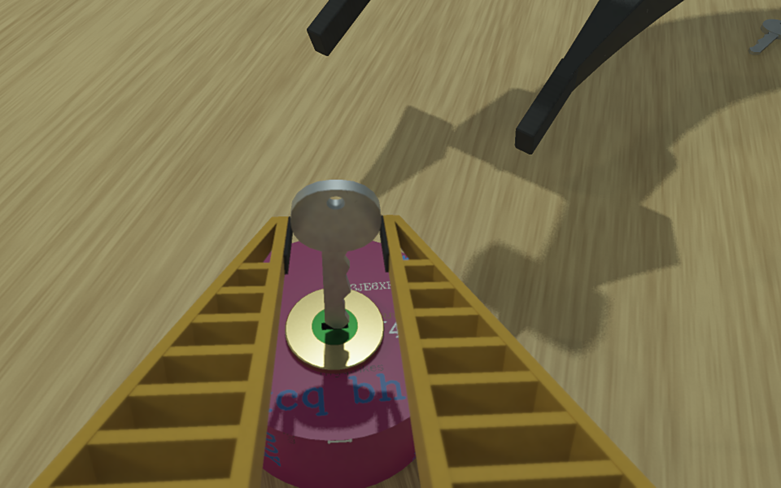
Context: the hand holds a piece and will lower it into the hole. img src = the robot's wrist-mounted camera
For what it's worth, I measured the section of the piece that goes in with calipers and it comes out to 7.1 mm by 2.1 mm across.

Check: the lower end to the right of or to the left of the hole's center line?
Right

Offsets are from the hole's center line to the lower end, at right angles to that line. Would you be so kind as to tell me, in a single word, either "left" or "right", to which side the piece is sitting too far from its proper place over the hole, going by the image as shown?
right

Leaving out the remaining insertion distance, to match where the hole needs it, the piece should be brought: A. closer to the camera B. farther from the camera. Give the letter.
B

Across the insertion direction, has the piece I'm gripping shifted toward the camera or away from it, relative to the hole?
It has shifted toward the camera.

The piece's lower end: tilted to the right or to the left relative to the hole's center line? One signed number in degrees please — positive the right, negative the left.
0

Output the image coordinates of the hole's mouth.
(334, 325)

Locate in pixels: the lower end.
(338, 325)

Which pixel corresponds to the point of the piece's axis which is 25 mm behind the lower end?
(336, 267)

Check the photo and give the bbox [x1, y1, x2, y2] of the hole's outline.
[321, 320, 348, 330]

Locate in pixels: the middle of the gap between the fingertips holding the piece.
(336, 224)

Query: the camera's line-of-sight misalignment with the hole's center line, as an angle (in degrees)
35

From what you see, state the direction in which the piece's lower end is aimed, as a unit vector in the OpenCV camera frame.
[-0.05, 0.67, 0.74]

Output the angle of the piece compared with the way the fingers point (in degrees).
70

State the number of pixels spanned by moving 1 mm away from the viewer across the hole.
3.0

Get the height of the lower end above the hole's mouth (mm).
2

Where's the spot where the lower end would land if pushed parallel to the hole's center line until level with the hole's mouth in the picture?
(338, 329)

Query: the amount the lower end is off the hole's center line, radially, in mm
2
